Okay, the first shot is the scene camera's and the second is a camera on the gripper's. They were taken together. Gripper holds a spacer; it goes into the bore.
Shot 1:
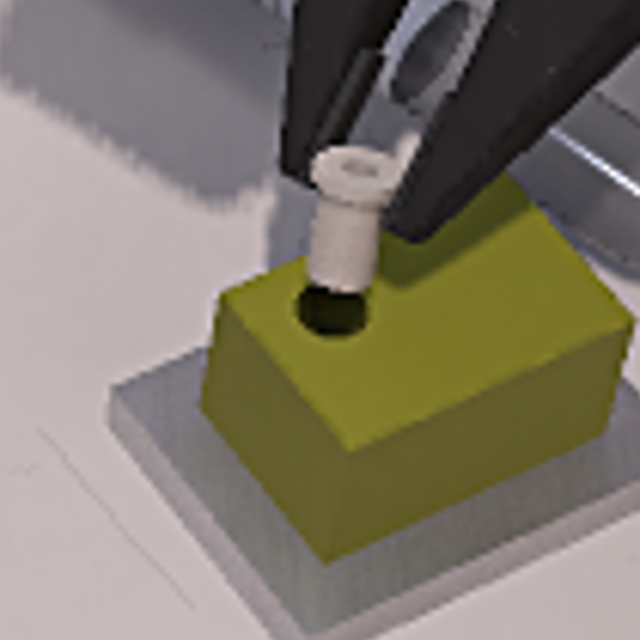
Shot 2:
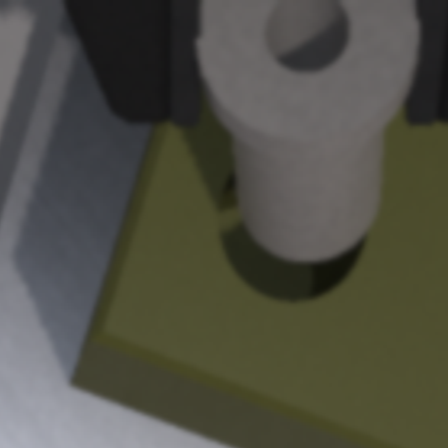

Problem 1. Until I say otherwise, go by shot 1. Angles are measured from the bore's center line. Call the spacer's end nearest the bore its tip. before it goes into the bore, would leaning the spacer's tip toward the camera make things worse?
yes

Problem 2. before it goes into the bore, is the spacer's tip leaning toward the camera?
yes

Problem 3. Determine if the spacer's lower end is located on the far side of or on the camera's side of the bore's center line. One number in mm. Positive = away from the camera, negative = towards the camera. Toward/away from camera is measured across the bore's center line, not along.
0.4
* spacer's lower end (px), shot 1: [339, 274]
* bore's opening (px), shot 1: [332, 310]
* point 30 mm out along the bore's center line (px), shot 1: [362, 167]
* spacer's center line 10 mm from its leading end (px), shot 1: [351, 210]
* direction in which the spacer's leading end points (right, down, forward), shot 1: [-0.10, 0.89, 0.45]
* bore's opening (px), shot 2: [293, 220]
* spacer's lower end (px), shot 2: [309, 191]
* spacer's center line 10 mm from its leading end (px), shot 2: [308, 100]
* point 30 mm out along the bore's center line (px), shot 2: [386, 104]
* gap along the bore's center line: 7.4 mm
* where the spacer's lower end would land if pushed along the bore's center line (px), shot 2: [290, 215]
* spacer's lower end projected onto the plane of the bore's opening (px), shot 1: [332, 308]

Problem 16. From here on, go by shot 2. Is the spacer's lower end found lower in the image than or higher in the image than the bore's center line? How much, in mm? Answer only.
0.3 mm higher
